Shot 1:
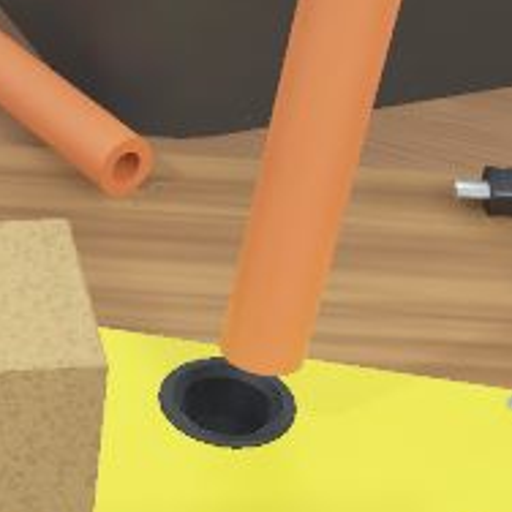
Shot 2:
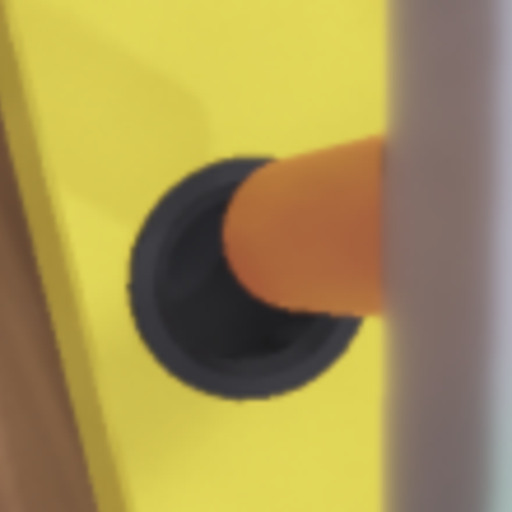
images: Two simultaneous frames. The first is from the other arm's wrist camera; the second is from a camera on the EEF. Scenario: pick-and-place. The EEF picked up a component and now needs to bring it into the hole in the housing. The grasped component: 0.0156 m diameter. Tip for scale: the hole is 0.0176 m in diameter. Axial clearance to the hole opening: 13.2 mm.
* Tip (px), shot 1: [261, 354]
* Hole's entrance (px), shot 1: [227, 398]
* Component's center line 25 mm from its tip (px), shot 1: [292, 230]
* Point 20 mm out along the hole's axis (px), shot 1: [242, 314]
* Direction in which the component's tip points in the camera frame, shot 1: [-0.12, 0.83, 0.54]
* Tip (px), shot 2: [303, 232]
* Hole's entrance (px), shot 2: [252, 279]
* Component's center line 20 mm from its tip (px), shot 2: [343, 229]
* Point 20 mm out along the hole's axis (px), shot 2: [319, 282]
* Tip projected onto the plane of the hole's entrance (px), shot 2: [260, 232]
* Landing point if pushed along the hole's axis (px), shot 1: [251, 408]

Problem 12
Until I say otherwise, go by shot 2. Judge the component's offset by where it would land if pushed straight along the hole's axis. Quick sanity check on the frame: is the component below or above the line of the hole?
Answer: Above

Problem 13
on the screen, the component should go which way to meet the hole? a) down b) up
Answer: a

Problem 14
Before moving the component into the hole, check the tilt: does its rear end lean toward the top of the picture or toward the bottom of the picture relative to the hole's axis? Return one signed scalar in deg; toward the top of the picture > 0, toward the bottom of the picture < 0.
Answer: 0

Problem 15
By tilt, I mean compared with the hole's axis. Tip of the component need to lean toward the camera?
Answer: Yes

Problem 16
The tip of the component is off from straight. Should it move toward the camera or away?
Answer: toward
